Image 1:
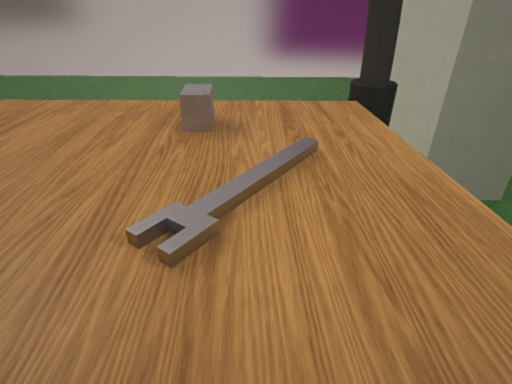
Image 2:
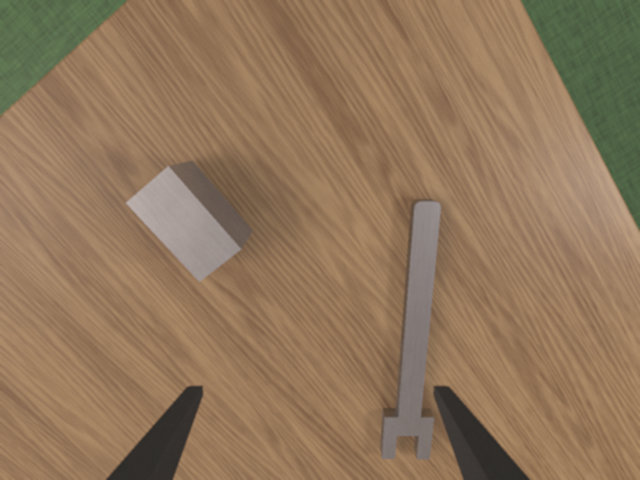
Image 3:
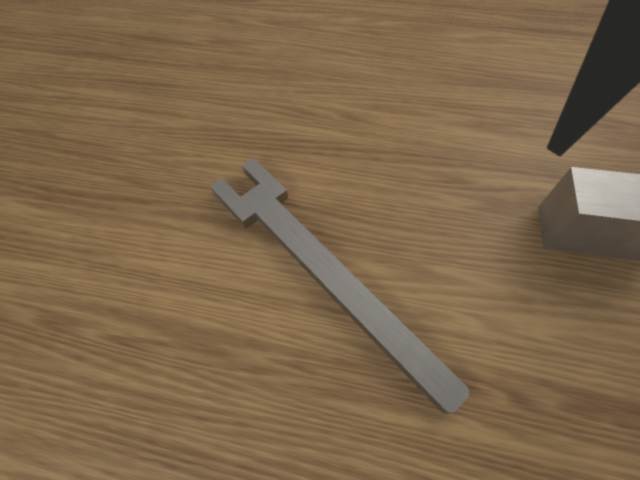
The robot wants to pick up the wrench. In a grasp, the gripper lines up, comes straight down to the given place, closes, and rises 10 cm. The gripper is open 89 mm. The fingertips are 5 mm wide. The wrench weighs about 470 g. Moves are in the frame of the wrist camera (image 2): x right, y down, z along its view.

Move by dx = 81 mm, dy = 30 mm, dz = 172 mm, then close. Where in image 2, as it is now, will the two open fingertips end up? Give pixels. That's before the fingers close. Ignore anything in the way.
[362, 345] and [469, 345]

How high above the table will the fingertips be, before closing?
8 mm

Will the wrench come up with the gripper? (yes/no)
yes

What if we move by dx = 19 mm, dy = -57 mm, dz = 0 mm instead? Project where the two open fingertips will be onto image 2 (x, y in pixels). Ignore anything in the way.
[251, 242] and [481, 243]

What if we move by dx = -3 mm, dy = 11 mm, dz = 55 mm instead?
[229, 369] and [397, 369]
